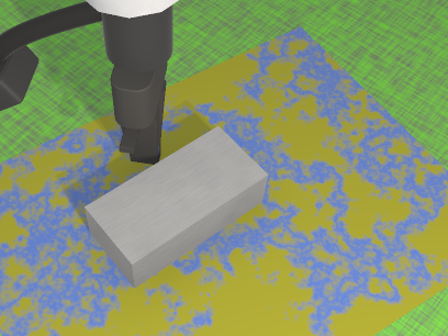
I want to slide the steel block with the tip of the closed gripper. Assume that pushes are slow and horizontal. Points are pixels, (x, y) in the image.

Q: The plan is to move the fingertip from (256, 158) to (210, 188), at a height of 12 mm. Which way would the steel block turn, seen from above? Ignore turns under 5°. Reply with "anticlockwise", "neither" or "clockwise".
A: neither
